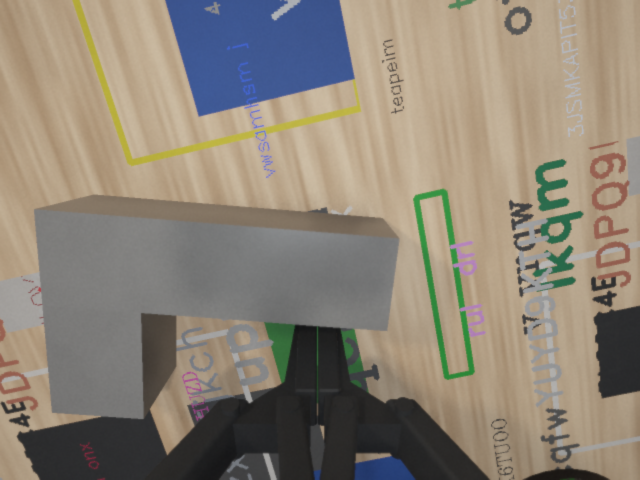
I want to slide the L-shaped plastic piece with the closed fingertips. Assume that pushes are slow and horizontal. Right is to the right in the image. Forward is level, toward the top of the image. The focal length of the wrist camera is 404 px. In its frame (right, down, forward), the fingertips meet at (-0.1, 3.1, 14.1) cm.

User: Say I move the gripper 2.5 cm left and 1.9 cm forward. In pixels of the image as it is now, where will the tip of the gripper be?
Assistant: (243, 277)

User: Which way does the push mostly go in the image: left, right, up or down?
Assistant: left

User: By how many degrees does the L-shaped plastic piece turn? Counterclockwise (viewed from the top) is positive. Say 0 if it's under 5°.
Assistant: 14

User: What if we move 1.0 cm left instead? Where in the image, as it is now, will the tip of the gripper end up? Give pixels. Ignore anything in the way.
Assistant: (288, 330)

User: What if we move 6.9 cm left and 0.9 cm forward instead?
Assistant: (115, 305)
